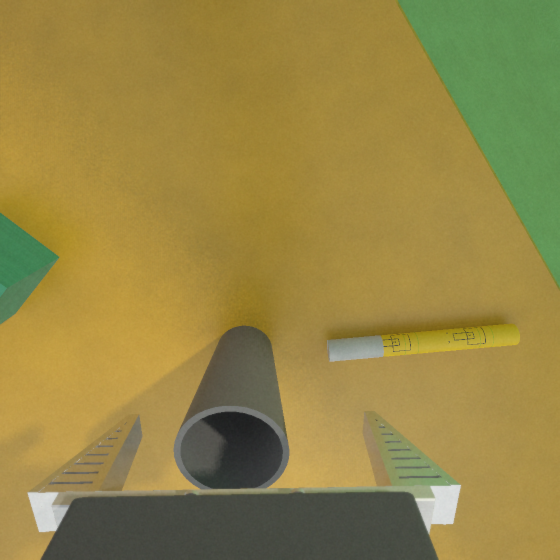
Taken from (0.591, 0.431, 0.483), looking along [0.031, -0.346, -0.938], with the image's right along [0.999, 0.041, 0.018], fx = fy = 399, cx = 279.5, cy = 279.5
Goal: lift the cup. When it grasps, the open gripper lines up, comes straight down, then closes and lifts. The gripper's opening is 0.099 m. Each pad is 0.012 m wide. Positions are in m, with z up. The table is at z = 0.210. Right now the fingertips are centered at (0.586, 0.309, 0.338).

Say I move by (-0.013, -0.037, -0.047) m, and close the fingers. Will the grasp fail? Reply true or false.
false

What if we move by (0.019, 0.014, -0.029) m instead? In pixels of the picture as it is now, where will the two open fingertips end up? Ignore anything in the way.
(194, 364) and (391, 361)

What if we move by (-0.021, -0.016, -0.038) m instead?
(126, 400) and (307, 397)
